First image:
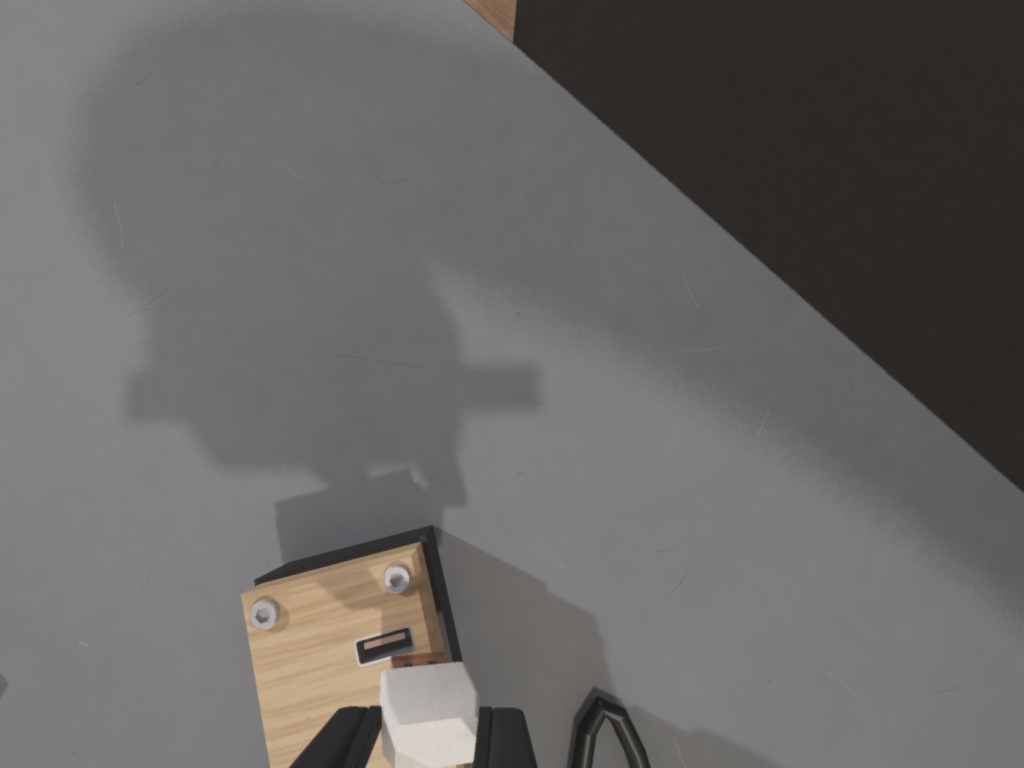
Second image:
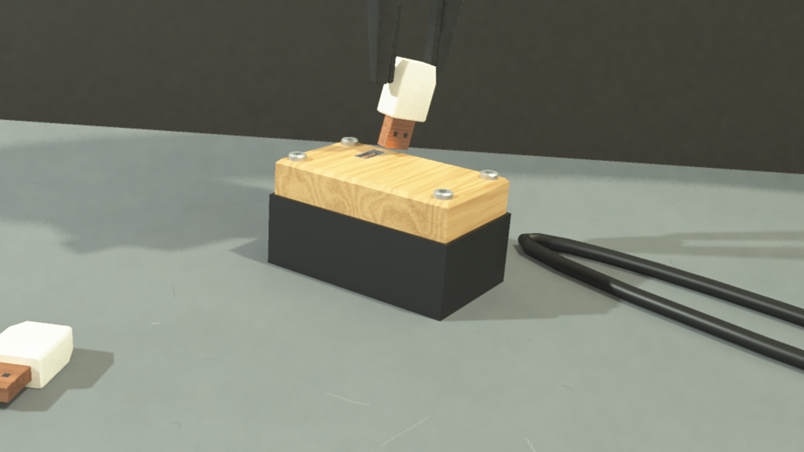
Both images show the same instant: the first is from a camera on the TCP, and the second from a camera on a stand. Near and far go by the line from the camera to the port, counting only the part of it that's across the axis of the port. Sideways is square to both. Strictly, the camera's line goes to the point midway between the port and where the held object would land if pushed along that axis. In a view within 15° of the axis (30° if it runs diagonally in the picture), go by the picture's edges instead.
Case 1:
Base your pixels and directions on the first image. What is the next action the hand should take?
Tilt the gripped USB connector's back end 13 deg to the left, pivoting on its tip. Roll it 14 deg anticlockwise, as seen from its back end. Shift the gripped USB connector 0.009 m to the left. Then slide it straight in.
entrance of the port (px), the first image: (384, 645)
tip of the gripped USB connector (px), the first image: (417, 663)
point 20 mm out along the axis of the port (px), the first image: (368, 678)
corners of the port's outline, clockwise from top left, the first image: (355, 641), (409, 626), (413, 649), (360, 665)
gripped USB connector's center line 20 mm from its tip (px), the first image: (428, 707)
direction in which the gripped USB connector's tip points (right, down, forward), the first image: [-0.28, 0.08, 0.96]
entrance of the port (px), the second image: (370, 154)
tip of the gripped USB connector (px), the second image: (392, 147)
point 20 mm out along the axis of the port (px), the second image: (373, 101)
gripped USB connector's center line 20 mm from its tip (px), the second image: (406, 95)
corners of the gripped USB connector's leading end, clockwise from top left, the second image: (377, 144), (399, 146), (407, 150), (384, 147)
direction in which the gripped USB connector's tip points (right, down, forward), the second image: [-0.27, 0.93, 0.24]
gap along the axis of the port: 0.002 m
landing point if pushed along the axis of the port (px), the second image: (392, 153)
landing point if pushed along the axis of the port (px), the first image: (418, 660)
